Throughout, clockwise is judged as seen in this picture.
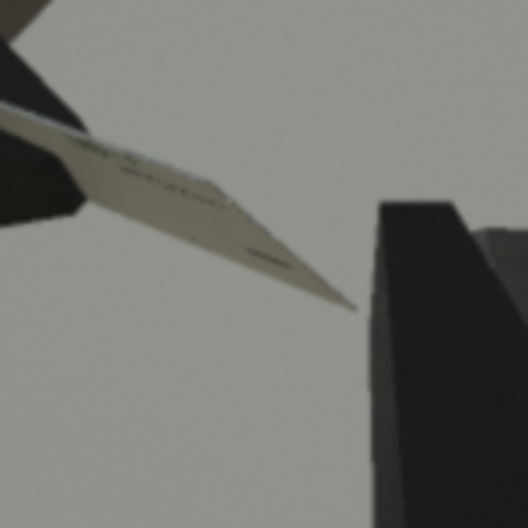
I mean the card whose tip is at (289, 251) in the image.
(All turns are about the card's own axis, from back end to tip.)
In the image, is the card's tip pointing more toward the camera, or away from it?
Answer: toward

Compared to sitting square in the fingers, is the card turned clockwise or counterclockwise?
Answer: counterclockwise

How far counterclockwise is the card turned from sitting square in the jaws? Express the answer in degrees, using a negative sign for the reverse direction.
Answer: 15
